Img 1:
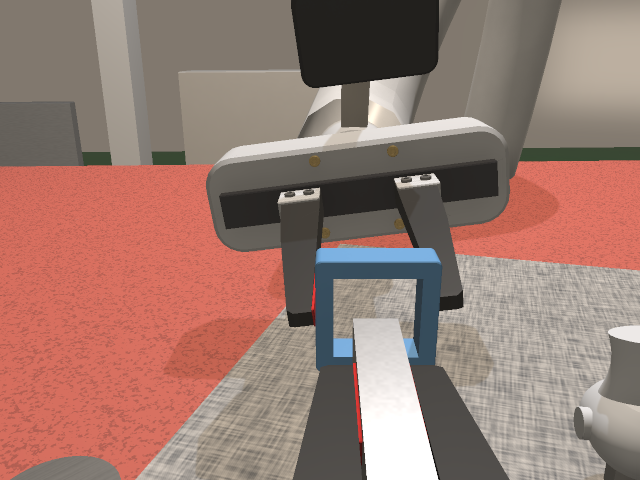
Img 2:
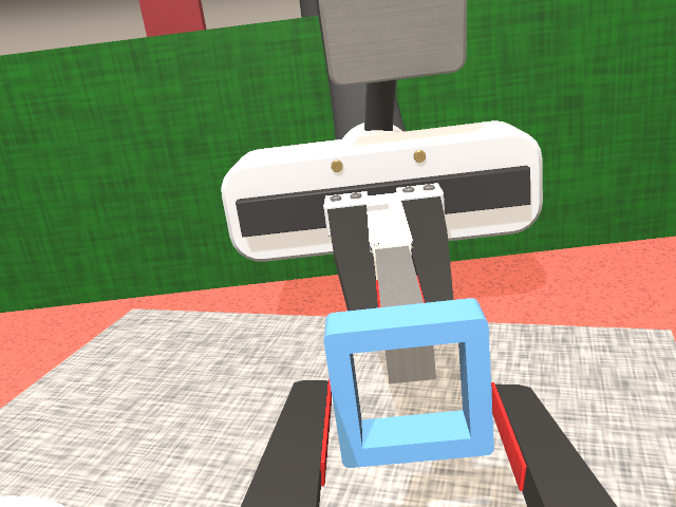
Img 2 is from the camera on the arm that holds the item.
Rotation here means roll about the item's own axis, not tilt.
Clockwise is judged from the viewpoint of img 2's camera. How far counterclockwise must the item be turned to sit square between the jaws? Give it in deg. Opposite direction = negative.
-8

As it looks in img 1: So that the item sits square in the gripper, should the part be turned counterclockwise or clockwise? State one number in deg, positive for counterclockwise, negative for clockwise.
+8

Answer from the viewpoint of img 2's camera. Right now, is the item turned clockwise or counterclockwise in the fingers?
Counterclockwise

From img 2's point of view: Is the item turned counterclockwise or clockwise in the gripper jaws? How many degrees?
8 degrees counterclockwise
